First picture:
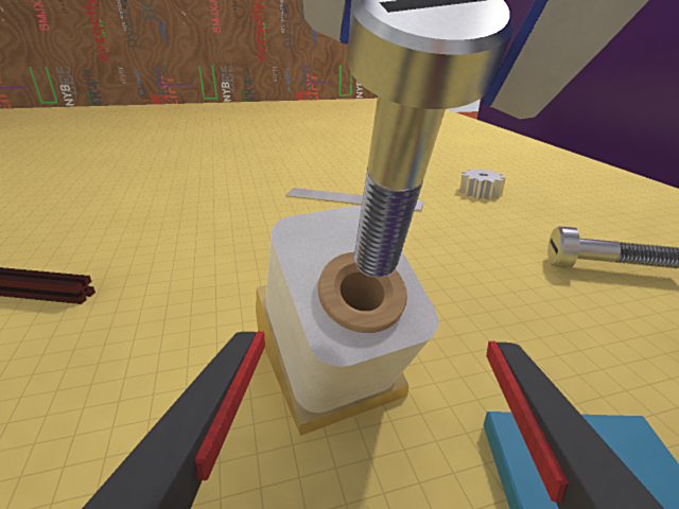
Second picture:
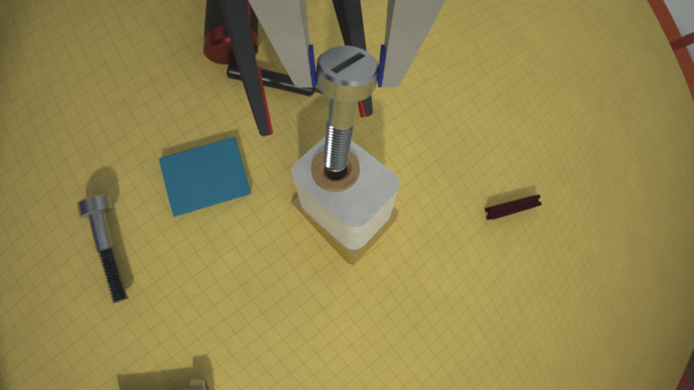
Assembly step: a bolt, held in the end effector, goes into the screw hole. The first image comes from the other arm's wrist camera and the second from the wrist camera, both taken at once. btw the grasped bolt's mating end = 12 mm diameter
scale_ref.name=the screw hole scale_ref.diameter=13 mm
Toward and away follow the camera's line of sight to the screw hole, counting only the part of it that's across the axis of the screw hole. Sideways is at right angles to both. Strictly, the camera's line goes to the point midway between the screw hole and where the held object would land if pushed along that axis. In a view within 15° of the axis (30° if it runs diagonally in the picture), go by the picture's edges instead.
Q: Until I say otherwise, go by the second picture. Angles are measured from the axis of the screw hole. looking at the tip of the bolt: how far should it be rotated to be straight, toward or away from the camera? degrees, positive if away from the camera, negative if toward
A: +5°
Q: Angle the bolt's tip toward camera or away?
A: away
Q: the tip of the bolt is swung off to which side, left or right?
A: left
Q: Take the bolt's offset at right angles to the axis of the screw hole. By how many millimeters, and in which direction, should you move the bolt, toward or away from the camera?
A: 2.5 mm away from the camera
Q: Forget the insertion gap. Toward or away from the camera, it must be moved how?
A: Away from the camera
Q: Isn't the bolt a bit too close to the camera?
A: Yes
